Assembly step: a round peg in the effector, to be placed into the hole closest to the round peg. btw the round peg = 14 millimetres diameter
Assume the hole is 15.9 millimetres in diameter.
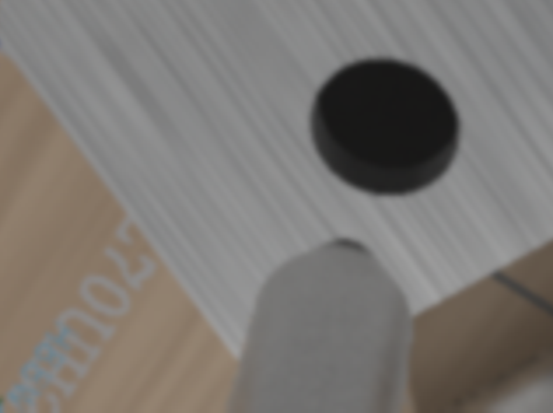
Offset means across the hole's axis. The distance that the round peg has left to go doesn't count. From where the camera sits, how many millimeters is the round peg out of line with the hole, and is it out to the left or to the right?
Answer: 0.9 mm, to the left
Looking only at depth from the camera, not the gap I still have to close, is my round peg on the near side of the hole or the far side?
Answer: It's on the far side.
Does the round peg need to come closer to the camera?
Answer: Yes.
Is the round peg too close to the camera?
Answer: No.
